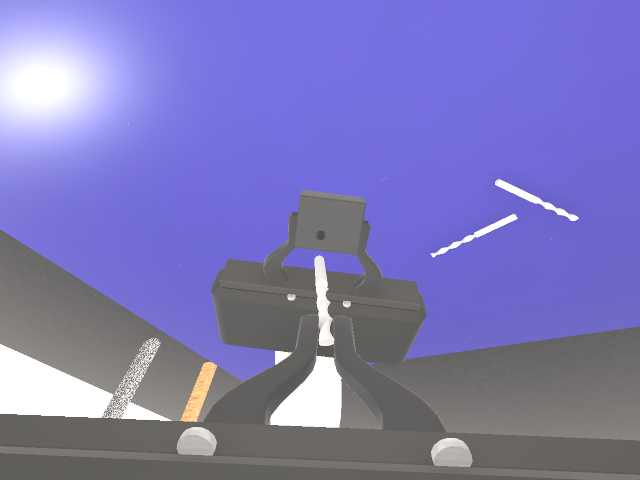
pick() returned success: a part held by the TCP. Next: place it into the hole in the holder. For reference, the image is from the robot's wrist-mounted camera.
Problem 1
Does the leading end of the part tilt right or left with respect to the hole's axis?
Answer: left

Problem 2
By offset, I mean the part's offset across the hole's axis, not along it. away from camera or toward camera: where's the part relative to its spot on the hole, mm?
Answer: away from camera, 9.4 mm

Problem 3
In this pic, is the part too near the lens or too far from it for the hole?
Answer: Too far

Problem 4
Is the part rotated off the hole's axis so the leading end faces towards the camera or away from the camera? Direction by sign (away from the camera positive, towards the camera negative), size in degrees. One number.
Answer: +2

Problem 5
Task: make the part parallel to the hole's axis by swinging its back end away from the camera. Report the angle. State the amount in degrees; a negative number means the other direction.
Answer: +2
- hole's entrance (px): (320, 235)
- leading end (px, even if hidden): (319, 259)
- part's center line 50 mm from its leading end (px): (323, 306)
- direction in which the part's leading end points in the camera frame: [-0.03, -0.25, 0.97]
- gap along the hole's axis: 10.7 mm
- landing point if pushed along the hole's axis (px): (319, 253)
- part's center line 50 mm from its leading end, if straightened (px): (313, 310)
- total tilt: 4 degrees
